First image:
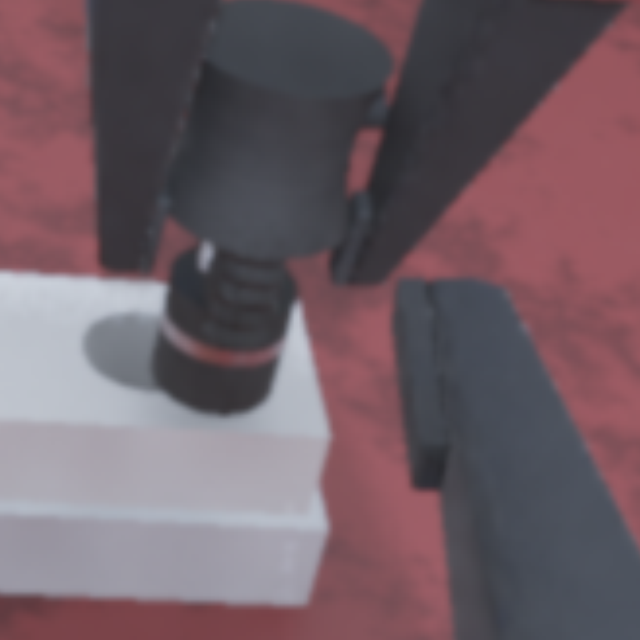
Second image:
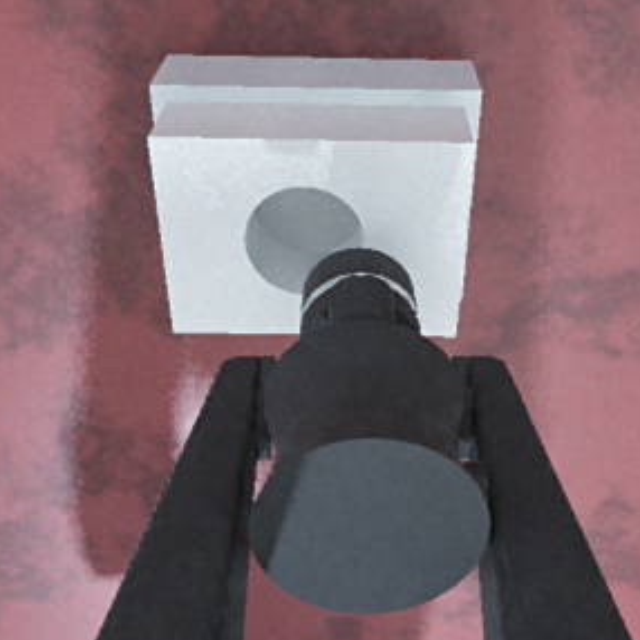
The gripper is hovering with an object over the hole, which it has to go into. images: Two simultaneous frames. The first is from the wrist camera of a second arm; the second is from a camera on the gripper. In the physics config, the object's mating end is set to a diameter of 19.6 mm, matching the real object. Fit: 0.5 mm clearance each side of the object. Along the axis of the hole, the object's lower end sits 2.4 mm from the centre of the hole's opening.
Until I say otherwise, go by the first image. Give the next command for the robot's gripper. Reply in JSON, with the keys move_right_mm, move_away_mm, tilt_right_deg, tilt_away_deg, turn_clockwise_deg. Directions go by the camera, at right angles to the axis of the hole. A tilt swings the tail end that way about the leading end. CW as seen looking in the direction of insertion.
{"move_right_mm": -11.0, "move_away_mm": 6.7, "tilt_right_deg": -1, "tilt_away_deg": -2, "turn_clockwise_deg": 0}
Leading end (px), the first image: [210, 378]
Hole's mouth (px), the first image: [145, 350]
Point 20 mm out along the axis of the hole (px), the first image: [163, 248]
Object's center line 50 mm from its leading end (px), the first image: [278, 97]
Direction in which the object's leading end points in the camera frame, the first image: [-0.16, 0.80, 0.58]
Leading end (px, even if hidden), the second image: [358, 296]
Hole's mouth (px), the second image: [304, 242]
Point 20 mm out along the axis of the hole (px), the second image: [297, 304]
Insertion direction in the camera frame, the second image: [0.00, -0.60, 0.80]
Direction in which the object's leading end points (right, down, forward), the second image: [-0.03, -0.57, 0.82]
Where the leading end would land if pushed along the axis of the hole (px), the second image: [358, 289]
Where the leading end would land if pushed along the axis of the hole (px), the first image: [208, 390]
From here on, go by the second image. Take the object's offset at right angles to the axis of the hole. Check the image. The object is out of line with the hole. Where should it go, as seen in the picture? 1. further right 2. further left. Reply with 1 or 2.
2
